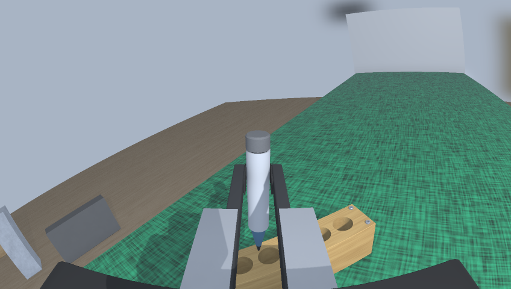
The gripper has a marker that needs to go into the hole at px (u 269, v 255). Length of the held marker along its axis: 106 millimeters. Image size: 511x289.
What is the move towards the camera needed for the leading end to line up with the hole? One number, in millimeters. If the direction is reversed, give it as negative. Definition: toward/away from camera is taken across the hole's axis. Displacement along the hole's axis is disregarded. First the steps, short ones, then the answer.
Leading end at (258, 250), hole at (269, 255)
Gap along the axis ≈ 5.1 mm
Pushed straight in, it lands at (259, 253)
Its miss has a component of 4.0 px farther from the camera
Scale that way ≈ 0.82 px/mm
Offset = 4.0 / 0.82 = 4.9 mm
Final answer: 4.9
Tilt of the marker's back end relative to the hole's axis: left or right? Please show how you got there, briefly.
Leading end at (258, 250)
50 mm back along its center line: (258, 205)
If it were straight, that would be at (245, 206)
The difference has a component of 12.2 px right
At about 1.34 px/mm, that's 12.2 / 1.34 = 9.1 mm
Its back end leans asin(9.1 / 50) = 10° that way, so its leading end points left
Final answer: right
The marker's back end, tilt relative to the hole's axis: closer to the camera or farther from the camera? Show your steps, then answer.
If it were straight, the marker would be seen about 44° from end-on
It's seen about 42° from end-on
Its back end leans 44 - 42 = 2° closer to the camera, so its leading end points farther from the camera
Final answer: closer
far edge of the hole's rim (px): (266, 247)
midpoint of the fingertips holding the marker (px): (258, 170)
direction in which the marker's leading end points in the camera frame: [0.01, 0.93, 0.38]
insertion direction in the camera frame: [0.20, 0.91, 0.36]
